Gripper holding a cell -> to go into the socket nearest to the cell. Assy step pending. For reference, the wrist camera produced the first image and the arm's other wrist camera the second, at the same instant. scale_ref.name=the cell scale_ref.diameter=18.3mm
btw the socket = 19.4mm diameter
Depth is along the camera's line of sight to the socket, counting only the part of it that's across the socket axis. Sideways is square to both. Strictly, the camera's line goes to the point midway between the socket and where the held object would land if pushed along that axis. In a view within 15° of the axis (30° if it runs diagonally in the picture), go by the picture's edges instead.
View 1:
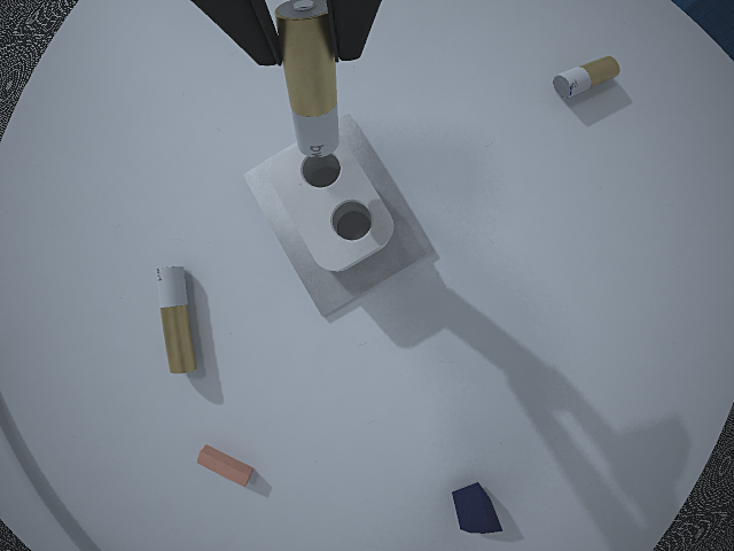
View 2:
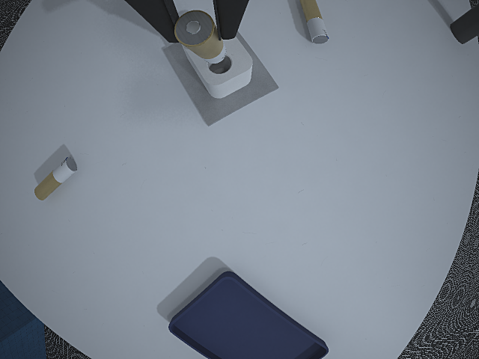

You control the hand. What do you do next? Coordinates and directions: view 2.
Swing the cell's top 6° right and 21° away from the camera, pivoting on its tip. Shift the cell 2.6 mm right and 3.8 mm away from the camera. Then push it straight in.
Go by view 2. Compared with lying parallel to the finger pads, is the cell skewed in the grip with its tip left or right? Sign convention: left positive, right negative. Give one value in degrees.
-2
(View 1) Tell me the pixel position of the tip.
[318, 142]
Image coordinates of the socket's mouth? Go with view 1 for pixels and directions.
[321, 168]
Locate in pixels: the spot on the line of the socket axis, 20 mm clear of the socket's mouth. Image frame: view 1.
[315, 155]
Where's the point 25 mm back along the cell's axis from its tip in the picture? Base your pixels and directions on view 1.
[313, 99]
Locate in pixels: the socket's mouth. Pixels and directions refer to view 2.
[219, 63]
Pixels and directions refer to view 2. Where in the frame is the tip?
[213, 51]
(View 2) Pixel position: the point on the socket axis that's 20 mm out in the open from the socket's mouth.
[217, 50]
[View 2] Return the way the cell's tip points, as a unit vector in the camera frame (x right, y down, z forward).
[0.03, -0.37, 0.93]
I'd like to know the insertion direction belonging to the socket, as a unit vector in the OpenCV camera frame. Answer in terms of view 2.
[0.00, 0.00, 1.00]
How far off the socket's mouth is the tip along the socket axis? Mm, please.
25.3 mm
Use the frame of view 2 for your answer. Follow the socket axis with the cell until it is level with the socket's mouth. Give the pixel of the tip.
[217, 67]
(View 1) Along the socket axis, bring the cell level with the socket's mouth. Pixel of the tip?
[324, 160]
